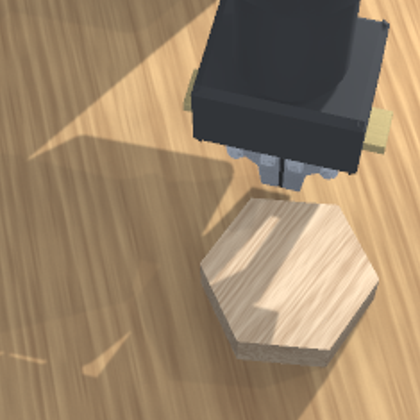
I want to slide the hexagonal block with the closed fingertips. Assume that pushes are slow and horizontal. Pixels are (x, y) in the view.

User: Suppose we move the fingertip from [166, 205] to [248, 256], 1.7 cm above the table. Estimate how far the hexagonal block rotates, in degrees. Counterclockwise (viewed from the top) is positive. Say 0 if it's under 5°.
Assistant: 0
